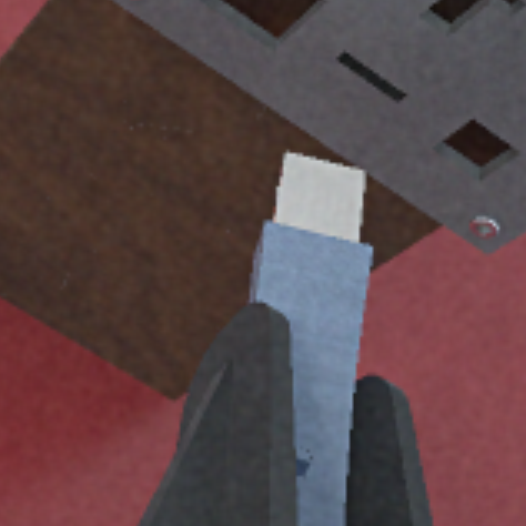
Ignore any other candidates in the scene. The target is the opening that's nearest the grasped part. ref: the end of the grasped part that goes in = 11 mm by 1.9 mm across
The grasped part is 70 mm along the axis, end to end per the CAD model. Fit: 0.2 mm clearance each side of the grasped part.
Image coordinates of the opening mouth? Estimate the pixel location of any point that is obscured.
[371, 77]

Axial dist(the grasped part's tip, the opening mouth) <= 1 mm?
No

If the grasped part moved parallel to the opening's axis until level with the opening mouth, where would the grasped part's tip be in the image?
[342, 95]

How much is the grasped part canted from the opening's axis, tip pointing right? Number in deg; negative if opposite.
-5

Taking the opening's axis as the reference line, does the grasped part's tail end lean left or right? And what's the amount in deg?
Right, 5 degrees

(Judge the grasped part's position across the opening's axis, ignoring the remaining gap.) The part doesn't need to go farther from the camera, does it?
No, it doesn't.

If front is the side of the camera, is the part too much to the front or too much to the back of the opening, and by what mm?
Too much to the back, 4.9 mm.

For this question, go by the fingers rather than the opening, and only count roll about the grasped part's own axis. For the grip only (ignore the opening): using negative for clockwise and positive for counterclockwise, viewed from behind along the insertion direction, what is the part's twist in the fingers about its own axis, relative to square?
23°

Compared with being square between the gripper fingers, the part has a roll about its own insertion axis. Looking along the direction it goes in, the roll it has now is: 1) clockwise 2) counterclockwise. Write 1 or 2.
2

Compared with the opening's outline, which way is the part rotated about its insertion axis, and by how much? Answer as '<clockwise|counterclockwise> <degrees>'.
counterclockwise 23

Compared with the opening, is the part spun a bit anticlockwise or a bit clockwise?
anticlockwise

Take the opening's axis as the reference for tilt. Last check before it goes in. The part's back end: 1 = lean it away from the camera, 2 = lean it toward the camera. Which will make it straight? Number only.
2

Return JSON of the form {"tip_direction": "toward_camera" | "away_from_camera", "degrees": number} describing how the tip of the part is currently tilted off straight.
{"tip_direction": "toward_camera", "degrees": 3}

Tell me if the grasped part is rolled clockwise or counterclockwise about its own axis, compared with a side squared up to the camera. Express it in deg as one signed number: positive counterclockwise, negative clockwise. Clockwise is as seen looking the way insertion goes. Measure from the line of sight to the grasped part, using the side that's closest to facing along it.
-8

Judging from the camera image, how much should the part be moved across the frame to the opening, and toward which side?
3.4 mm toward the right

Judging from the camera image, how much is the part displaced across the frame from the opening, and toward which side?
3.4 mm toward the left
